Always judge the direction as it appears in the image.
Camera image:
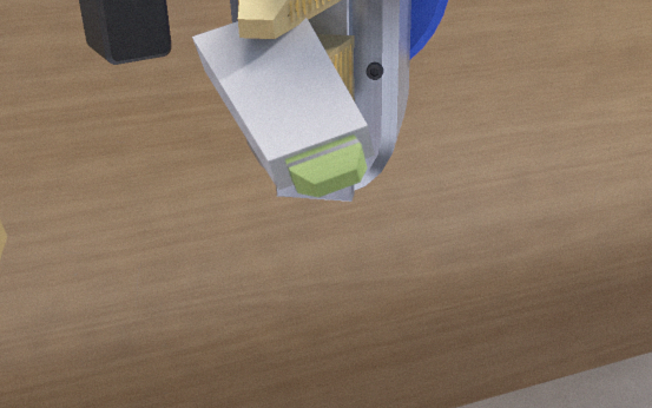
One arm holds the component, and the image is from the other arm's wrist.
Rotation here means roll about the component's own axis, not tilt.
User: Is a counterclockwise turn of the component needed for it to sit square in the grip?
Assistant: No

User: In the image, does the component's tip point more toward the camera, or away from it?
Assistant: Toward
